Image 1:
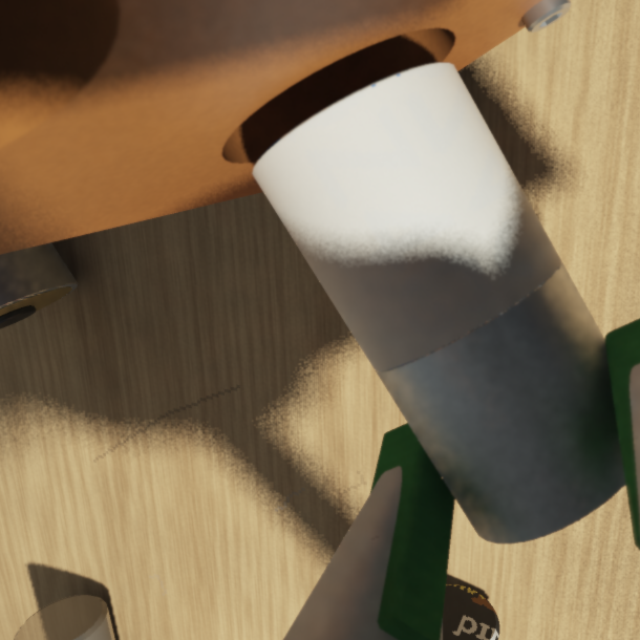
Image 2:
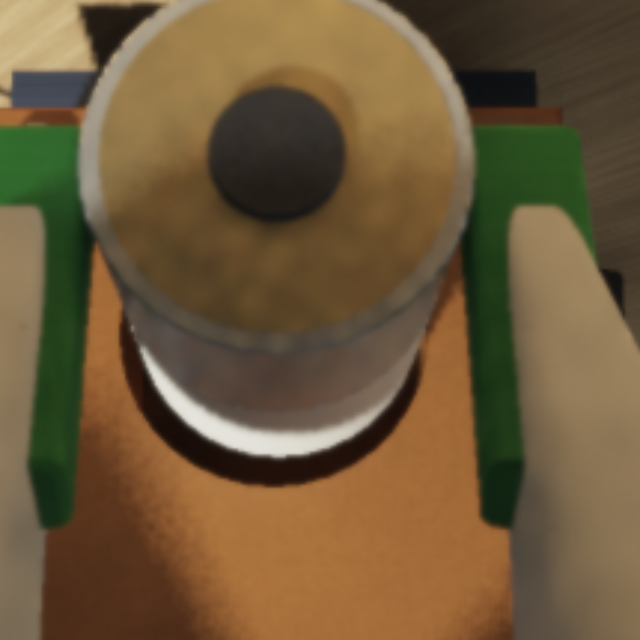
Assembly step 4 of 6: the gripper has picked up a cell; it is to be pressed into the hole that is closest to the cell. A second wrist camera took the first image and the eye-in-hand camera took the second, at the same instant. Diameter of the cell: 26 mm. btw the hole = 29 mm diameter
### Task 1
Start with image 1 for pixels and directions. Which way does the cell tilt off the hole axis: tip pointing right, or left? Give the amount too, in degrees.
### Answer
0°
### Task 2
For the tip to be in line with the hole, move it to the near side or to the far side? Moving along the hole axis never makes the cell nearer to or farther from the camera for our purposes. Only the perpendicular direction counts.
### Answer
Near side
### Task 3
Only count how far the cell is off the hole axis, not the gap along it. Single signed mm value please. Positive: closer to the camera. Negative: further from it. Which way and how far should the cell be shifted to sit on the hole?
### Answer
1.2
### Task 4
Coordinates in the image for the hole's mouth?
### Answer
(344, 100)
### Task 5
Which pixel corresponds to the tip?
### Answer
(355, 120)
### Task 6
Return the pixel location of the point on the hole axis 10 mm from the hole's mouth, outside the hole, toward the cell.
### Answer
(390, 178)
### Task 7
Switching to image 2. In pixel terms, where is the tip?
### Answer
(279, 315)
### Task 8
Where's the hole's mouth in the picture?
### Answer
(273, 331)
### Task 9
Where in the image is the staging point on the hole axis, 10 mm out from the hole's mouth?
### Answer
(273, 309)
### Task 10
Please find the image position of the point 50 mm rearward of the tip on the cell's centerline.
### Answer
(276, 156)
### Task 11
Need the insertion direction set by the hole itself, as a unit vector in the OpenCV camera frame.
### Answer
[0.00, 0.24, 0.97]
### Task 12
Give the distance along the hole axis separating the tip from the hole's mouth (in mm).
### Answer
2.3 mm
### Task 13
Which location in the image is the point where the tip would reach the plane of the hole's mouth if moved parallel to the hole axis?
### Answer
(279, 320)
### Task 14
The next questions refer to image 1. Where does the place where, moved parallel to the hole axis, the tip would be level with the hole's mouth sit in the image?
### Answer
(345, 102)
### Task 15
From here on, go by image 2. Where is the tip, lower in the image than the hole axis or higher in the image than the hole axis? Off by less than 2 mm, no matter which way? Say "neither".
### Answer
neither
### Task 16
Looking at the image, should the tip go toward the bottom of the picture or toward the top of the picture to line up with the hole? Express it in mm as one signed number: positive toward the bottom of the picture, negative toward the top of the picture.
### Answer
1.0
